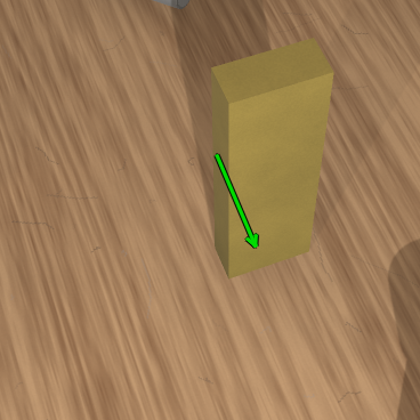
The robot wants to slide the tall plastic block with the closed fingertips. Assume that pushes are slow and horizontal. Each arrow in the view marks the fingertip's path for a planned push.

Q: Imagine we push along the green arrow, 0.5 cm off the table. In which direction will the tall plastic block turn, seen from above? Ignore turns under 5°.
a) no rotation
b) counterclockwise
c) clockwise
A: b
